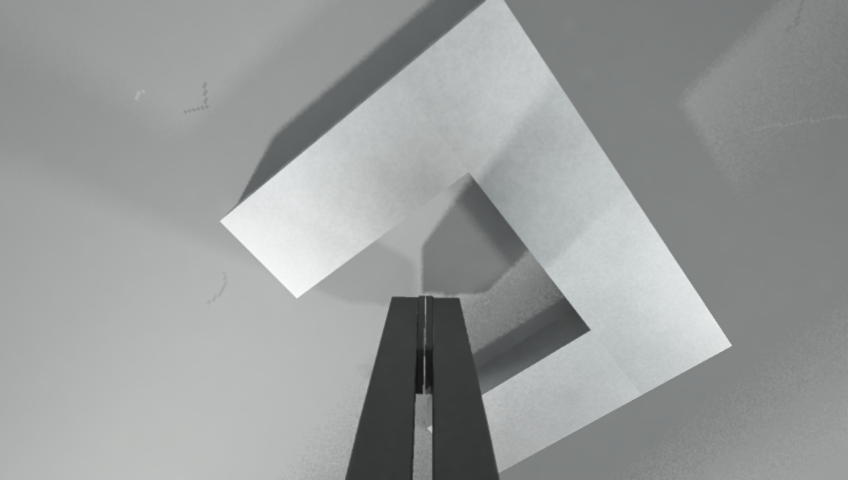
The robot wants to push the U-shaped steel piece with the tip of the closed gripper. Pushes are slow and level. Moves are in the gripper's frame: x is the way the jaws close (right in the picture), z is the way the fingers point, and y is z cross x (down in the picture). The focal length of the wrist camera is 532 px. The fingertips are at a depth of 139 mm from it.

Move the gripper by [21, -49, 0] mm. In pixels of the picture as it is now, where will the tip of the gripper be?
[523, 131]

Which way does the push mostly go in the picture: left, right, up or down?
up

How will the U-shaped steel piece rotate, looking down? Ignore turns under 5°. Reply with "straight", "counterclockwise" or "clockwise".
clockwise
